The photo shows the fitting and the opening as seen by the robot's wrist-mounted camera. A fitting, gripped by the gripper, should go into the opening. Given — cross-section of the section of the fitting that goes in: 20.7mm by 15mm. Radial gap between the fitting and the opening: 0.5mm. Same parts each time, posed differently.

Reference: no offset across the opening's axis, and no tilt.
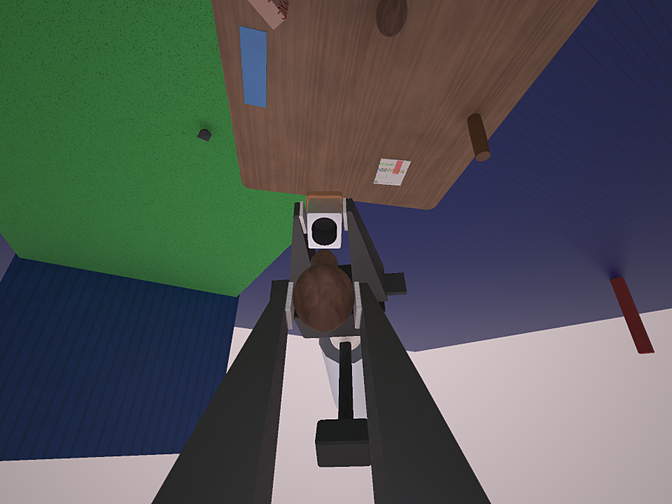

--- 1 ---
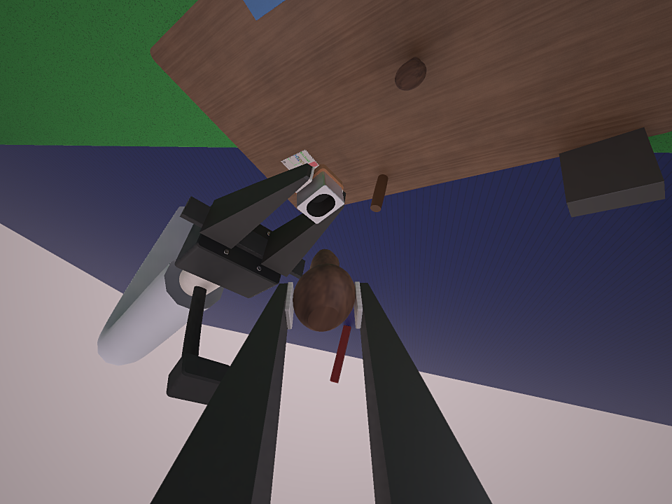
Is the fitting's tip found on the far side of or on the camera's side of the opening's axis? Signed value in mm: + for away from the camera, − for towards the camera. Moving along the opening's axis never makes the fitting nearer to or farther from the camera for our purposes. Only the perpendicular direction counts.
-4.1
